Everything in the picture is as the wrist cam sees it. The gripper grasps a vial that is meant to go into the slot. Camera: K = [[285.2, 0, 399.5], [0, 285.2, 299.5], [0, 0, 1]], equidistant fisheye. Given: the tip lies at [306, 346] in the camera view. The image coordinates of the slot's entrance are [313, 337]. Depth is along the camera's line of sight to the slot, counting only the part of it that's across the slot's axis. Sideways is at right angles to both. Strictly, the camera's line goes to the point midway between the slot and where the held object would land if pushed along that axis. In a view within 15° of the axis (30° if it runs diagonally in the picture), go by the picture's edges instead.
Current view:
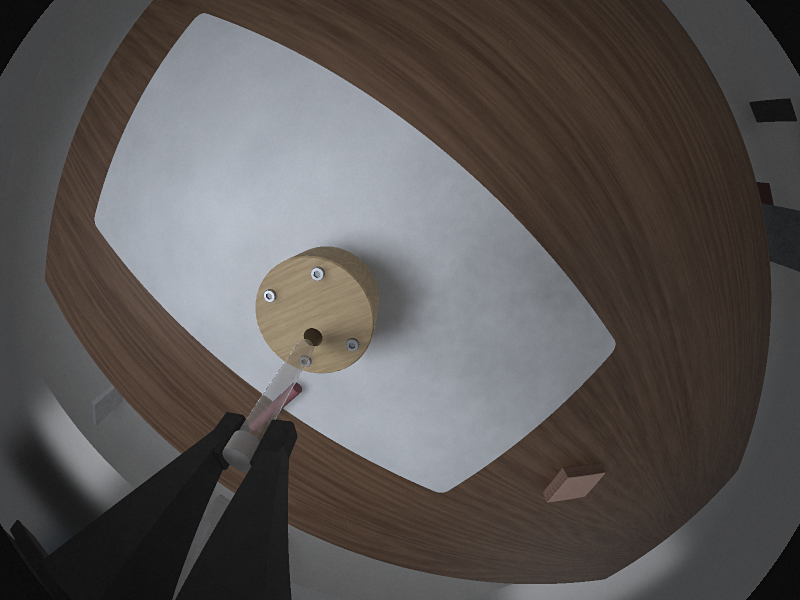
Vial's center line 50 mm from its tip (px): [265, 413]
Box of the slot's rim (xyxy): [303, 328, 322, 346]
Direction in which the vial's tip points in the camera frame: [0.00, -0.31, 0.95]
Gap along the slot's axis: 10 mm
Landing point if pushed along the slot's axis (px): [312, 336]
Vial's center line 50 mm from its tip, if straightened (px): [263, 412]
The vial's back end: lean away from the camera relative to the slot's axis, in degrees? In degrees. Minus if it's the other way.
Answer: -0.3
